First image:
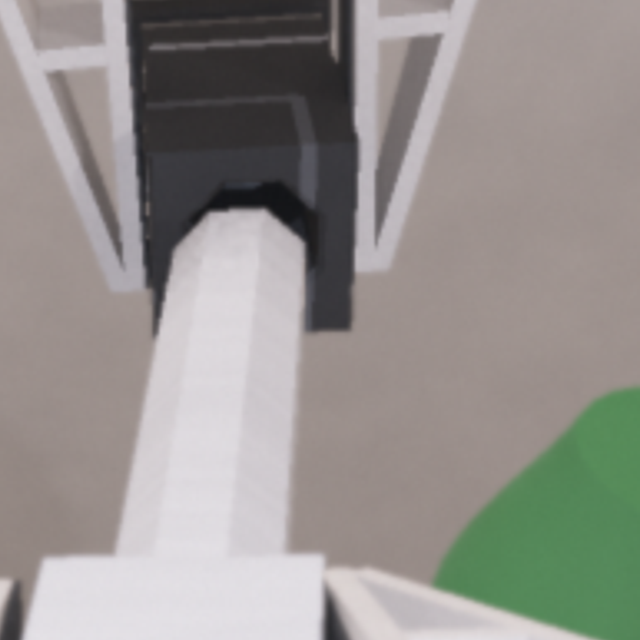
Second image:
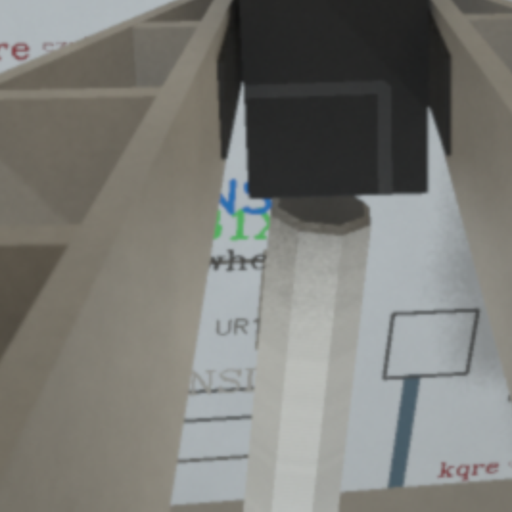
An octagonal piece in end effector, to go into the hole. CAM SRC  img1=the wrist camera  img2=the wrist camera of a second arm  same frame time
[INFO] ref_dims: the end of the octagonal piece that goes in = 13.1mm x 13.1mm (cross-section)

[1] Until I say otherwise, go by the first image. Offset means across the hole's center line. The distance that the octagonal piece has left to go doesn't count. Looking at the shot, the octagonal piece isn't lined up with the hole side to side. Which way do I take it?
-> Right
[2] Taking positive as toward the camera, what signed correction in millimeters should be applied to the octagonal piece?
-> -0.7 mm
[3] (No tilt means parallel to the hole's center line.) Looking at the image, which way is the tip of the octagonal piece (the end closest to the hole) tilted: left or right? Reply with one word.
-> right
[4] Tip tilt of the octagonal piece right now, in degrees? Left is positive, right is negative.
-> -7°
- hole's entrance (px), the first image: [253, 246]
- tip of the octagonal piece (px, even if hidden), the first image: [240, 265]
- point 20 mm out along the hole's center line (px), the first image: [267, 334]
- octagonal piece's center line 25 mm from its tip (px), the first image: [225, 386]
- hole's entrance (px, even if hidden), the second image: [332, 162]
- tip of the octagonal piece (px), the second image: [321, 204]
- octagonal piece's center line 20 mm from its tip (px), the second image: [307, 338]
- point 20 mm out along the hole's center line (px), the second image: [335, 300]
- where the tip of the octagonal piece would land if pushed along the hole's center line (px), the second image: [320, 164]
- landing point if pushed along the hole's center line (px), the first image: [237, 242]
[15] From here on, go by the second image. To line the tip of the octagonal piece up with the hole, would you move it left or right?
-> right
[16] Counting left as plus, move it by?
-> -1.6 mm
